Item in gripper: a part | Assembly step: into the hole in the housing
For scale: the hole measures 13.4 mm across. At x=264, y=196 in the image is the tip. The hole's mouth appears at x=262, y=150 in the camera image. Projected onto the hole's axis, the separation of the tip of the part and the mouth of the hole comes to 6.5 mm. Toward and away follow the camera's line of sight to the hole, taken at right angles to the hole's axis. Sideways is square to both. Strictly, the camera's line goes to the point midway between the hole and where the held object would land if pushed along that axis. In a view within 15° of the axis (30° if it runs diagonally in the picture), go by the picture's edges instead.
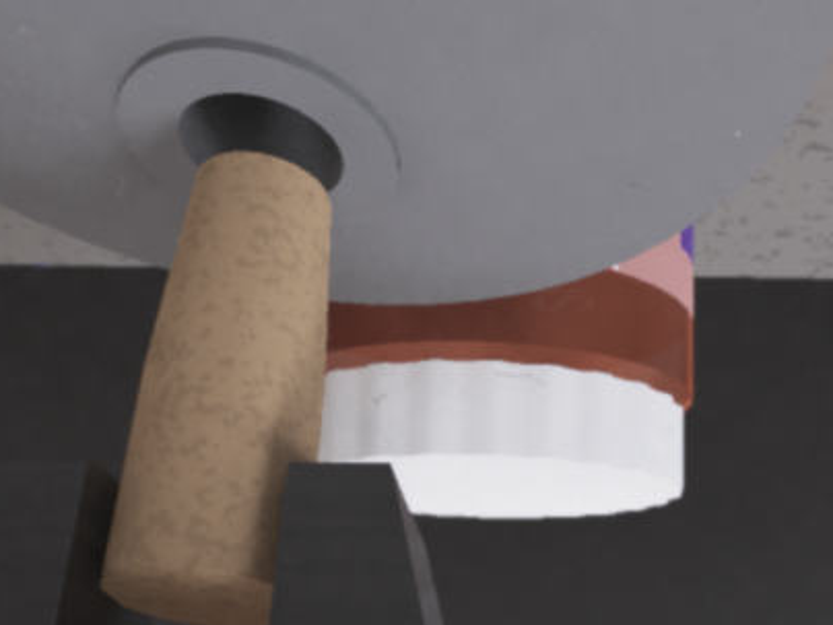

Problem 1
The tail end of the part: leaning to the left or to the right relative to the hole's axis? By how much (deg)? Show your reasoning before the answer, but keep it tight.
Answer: Tip at x=264, y=196
30 mm back along its center line: x=212, y=543
If it were straight, that would be at x=206, y=544
The difference has a component of 6.2 px to the right
At about 14.77 px/mm, that's 6.2 / 14.77 = 0.4 mm
Its tail end leans asin(0.4 / 30) = 1° that way, so its tip points to the left
Final answer: right, 1°
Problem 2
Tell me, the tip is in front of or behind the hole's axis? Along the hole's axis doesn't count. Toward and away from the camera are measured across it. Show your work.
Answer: Tip at x=264, y=196, hole at x=262, y=150
Gap along the axis ≈ 6.5 mm
Pushed straight in, it lands at x=275, y=129
Its miss has a component of 24.7 px toward the viewer
Scale that way ≈ 7.6 px/mm
Offset = 24.7 / 7.6 = 3.2 mm
Final answer: in front
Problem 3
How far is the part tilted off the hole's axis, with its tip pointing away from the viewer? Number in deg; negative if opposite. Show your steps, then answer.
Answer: If it were straight, the part would be seen about 55° from end-on
It's seen about 55° from end-on
Its tail end leans 55 - 55 = 0°
Final answer: 0
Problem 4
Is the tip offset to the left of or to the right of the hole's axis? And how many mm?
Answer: right, 0.7 mm
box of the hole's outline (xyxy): [178, 92, 343, 201]
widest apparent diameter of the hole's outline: 172 px
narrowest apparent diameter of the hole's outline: 98 px
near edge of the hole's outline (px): x=270, y=98
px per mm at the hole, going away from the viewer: 7.4
